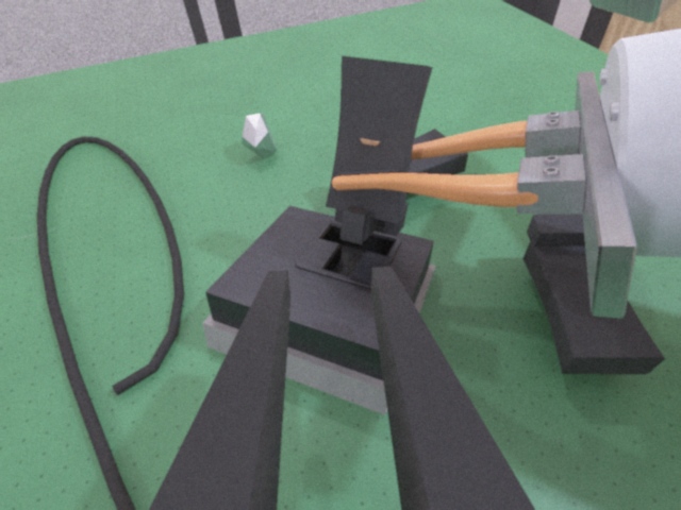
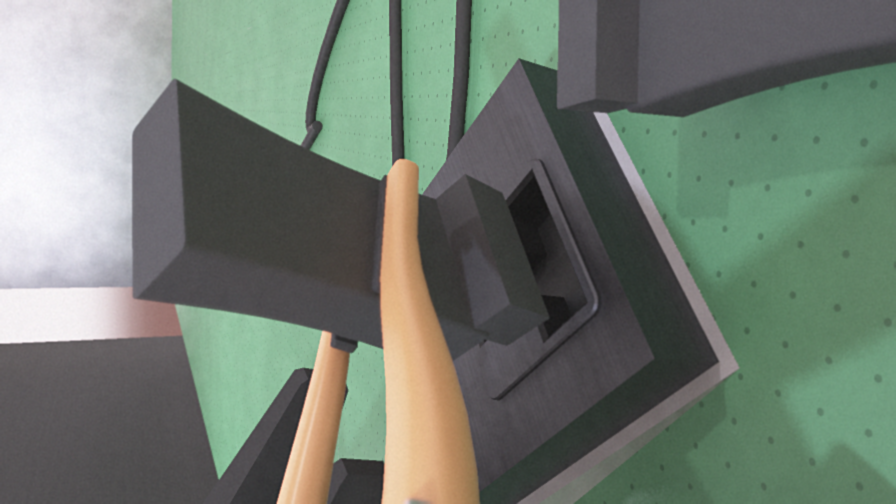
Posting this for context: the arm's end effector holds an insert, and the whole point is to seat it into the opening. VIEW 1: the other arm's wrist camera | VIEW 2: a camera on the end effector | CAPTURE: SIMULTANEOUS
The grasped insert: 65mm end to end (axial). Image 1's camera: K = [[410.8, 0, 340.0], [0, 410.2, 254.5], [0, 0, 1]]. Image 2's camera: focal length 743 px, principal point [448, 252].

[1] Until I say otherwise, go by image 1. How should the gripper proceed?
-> Tilt the insert's back end 5° left and 15° closer to the camera, pivoting on its tip. Shift the insert 4.6 mm left and 1.3 mm farther from the camera. Then push it straight in.
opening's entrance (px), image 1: [350, 250]
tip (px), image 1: [362, 231]
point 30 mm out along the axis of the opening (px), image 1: [352, 190]
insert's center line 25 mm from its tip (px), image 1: [370, 173]
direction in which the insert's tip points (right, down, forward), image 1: [-0.12, 0.91, 0.41]
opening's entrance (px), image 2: [512, 280]
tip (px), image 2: [474, 293]
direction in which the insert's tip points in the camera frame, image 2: [0.68, 0.27, 0.68]
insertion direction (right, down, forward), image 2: [0.84, 0.11, 0.53]
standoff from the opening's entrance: 11.2 mm
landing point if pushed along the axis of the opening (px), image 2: [519, 298]
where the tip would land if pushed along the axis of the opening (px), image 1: [360, 252]
